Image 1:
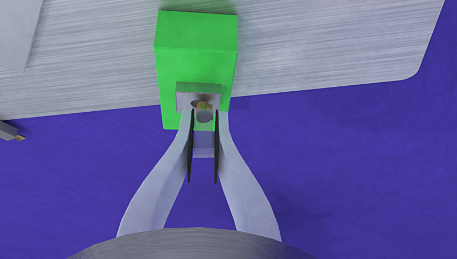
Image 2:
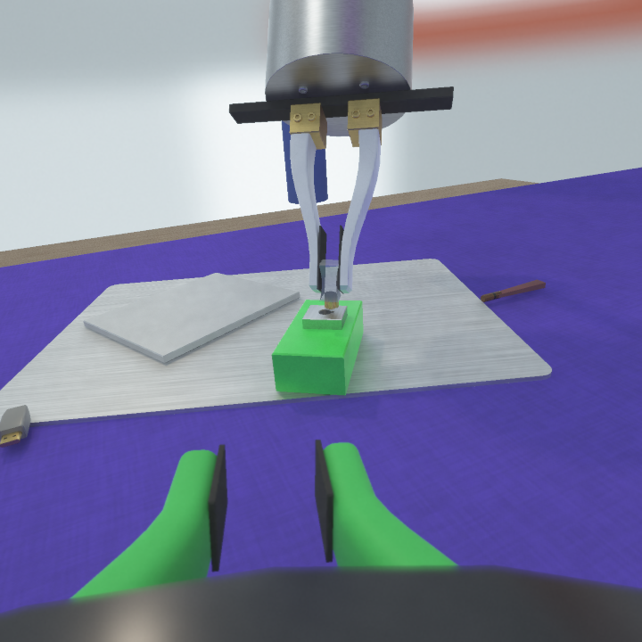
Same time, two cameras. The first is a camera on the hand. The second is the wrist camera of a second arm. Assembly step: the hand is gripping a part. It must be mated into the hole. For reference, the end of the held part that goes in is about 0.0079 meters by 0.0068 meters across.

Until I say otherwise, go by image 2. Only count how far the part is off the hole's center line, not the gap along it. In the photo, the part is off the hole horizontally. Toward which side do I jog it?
The left side
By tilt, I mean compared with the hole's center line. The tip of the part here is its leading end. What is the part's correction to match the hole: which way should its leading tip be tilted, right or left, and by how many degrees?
Right, 3 degrees
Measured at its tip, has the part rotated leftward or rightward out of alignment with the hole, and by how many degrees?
Leftward, 3°
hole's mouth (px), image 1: (197, 104)
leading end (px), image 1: (203, 105)
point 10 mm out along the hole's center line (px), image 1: (196, 121)
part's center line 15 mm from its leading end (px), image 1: (203, 131)
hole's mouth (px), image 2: (325, 311)
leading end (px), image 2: (330, 307)
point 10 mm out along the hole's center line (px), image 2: (324, 295)
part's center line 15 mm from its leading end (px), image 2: (330, 282)
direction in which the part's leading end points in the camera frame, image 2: [0.02, 0.91, 0.42]
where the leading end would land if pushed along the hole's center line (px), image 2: (330, 310)
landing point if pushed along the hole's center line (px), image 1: (203, 101)
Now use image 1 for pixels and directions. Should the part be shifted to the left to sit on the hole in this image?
Yes
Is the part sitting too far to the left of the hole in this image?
No
